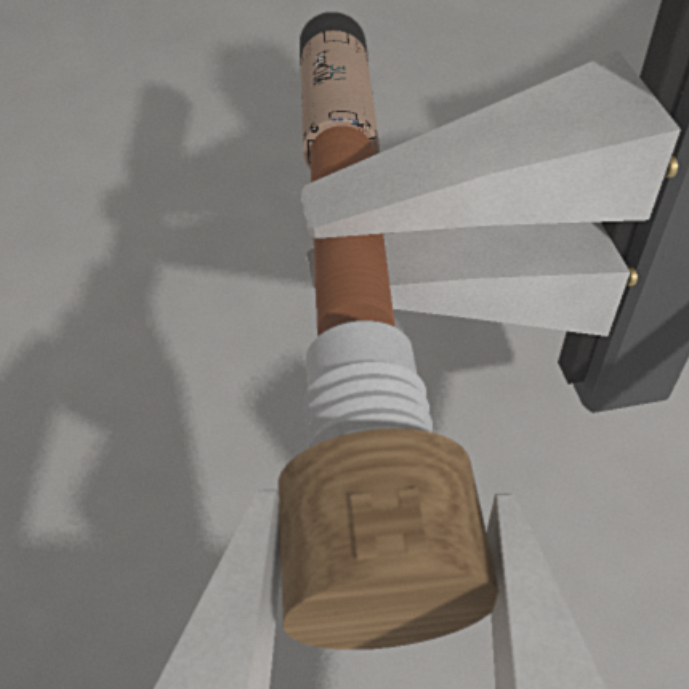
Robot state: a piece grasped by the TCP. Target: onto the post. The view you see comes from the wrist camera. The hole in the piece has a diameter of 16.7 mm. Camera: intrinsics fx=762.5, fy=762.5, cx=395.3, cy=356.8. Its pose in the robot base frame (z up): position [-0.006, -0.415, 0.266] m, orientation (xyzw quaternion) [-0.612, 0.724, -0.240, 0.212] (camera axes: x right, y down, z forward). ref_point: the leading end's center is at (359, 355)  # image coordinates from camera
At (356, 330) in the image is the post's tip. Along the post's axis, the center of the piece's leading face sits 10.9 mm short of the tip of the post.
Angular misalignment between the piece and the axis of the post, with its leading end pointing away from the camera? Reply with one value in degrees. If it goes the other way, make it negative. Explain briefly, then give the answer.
If it were straight, the piece would be seen about 50° from end-on
It's seen about 51° from end-on
Its tail end leans 51 - 50 = 1° further from the camera, so its leading end points nearer to the camera
Answer: -1
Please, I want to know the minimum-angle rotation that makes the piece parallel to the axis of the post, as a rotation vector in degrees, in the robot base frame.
[0, 1, -2]
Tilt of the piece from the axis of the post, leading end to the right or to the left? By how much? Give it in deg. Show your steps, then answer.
Leading end at (359, 355)
50 mm back along its center line: (391, 605)
If it were straight, that would be at (379, 605)
The difference has a component of 12.0 px to the right
At about 6.5 px/mm, that's 12.0 / 6.5 = 1.8 mm
Its tail end leans asin(1.8 / 50) = 2° that way, so its leading end points to the left
Answer: 2° left
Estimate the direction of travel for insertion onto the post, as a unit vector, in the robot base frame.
[1.00, -0.07, -0.04]
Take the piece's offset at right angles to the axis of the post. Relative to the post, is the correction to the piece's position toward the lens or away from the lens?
Away from the lens
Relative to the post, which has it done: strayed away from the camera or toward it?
toward
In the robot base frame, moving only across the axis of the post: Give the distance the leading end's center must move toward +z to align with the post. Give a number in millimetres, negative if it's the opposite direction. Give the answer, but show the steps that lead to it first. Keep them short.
Move to the right ≈ -0.2 mm, along [-0.07, -1.00, 0.00]
Move further from the camera ≈ 4.9 mm, along [-0.04, 0.00, -1.00]
z: -0.2 × 0.0 + 4.9 × -1.0 = -4.9 mm
Answer: -4.9
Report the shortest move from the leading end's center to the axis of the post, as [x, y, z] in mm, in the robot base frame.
[-0.2, 0.2, -4.9]
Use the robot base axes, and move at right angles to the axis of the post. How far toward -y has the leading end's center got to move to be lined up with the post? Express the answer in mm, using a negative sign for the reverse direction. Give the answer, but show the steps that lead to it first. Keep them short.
Move to the right ≈ -0.2 mm, along [-0.07, -1.00, 0.00]
Move further from the camera ≈ 4.9 mm, along [-0.04, 0.00, -1.00]
y: -0.2 × -1.0 + 4.9 × 0.0 = 0.2 mm
Answer: -0.2
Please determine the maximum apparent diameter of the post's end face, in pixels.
78
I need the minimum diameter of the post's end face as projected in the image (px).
52
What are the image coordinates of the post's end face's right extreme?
(395, 327)
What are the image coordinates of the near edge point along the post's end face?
(354, 303)
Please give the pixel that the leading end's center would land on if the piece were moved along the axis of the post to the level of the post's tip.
(355, 314)
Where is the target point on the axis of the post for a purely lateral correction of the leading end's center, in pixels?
(359, 371)
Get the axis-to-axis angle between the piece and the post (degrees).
2
